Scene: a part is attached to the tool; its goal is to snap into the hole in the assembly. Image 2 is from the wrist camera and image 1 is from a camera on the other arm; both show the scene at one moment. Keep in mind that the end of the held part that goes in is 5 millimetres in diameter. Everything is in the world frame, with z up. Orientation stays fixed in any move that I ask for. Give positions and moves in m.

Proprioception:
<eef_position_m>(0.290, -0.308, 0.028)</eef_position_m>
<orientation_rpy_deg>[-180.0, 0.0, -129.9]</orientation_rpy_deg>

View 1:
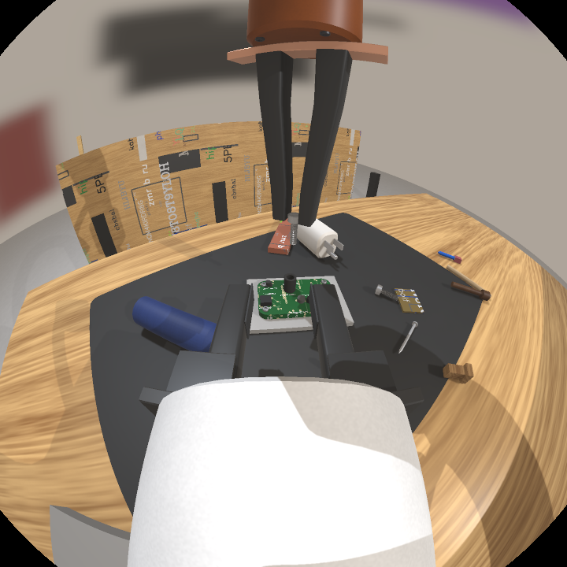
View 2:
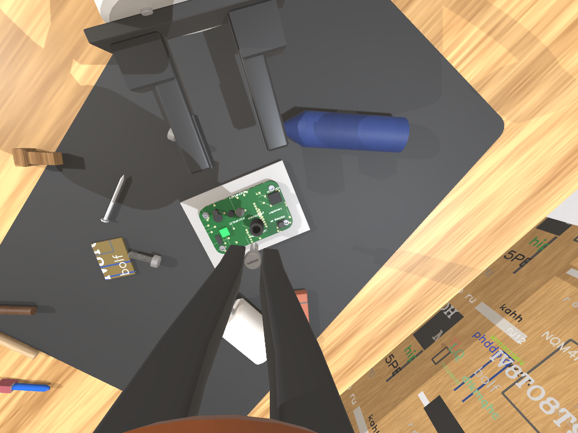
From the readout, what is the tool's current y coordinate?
-0.308
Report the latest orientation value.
[-180.0, 0.0, -129.9]
